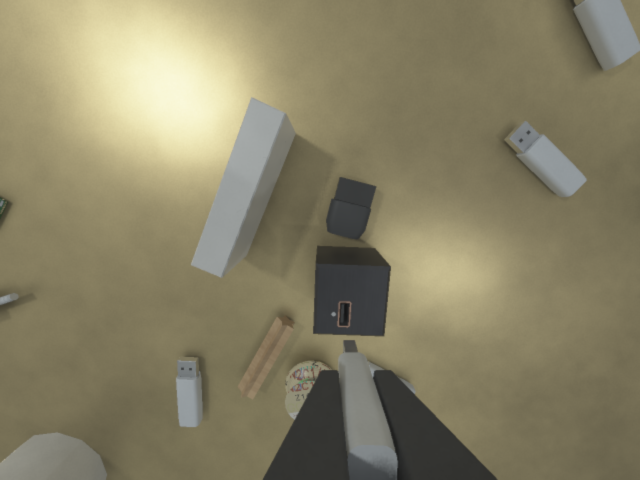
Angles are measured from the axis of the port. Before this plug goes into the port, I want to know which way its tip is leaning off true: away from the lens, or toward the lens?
Away from the lens
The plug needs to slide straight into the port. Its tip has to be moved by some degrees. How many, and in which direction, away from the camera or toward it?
11 degrees, toward the camera.
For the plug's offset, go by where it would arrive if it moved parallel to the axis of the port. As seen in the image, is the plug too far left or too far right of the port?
Too far left
